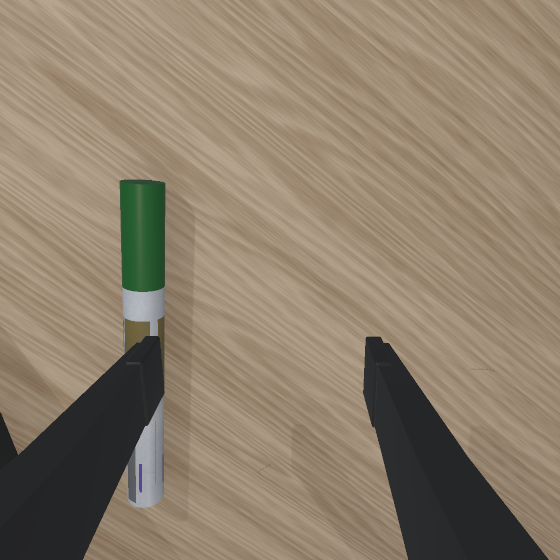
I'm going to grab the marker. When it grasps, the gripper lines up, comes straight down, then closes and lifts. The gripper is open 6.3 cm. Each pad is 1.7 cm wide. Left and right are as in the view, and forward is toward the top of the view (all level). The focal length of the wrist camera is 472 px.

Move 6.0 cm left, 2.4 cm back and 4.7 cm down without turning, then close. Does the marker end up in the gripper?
Yes.

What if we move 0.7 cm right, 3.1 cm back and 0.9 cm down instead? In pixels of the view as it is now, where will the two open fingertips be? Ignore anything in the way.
(195, 435) and (376, 436)

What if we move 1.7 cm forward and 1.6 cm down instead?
(171, 295) and (359, 295)

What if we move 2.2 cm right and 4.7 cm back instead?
(235, 490) and (421, 492)

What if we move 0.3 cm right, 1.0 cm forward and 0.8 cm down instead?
(176, 325) and (370, 325)

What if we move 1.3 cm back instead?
(165, 402) and (361, 403)
